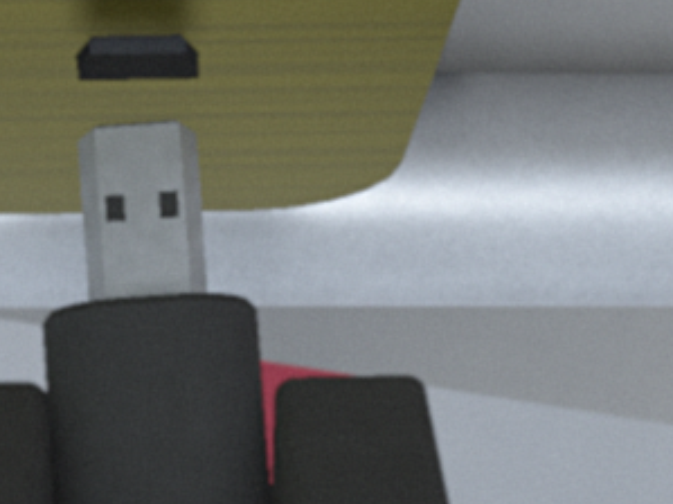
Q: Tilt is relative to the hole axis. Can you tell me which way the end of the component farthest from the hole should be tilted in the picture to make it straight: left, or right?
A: Left
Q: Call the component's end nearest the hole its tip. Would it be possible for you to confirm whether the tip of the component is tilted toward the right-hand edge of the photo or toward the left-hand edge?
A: It is tilted toward the left-hand edge.
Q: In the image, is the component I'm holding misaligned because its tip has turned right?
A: No
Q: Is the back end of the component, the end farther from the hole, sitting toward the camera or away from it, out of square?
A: Away from it
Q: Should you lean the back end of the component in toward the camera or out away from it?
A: toward
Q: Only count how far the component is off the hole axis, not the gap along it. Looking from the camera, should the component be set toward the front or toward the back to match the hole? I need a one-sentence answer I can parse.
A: It should be set toward the front.
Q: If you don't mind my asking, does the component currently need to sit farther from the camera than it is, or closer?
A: closer
